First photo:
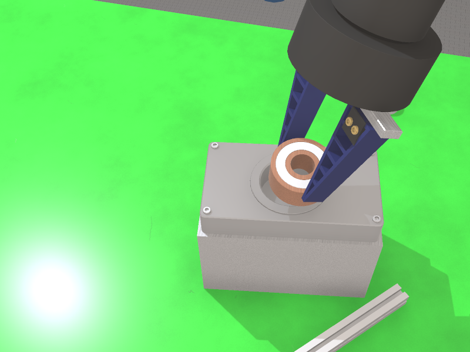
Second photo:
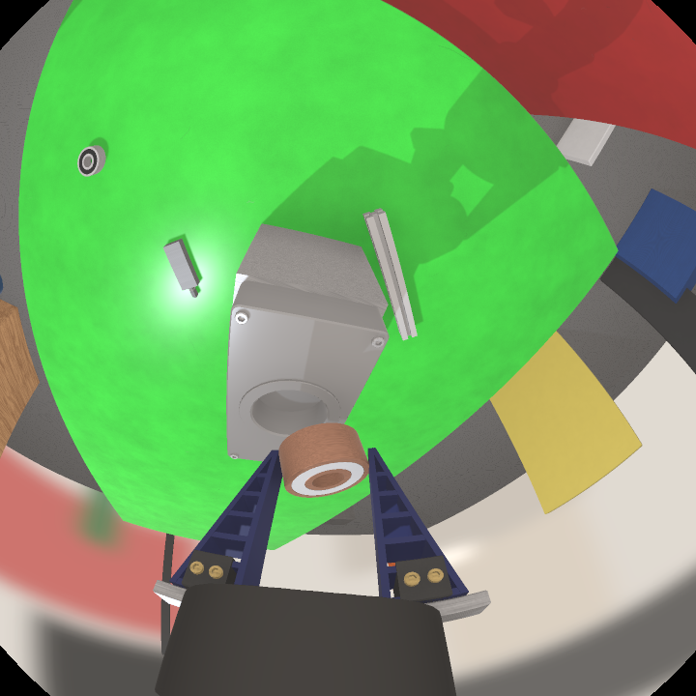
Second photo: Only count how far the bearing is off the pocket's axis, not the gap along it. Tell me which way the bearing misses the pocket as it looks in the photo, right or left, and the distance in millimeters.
Right, 16.3 millimeters
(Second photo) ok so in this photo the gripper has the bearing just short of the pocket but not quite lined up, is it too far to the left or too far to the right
too far to the right
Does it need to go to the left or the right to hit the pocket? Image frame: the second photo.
left
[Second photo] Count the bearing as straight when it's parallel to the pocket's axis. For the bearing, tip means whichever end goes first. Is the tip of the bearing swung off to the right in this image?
No.
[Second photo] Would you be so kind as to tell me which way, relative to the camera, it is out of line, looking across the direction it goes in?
Toward the camera
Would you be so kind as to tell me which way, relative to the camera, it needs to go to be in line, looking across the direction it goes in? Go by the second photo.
Away from the camera
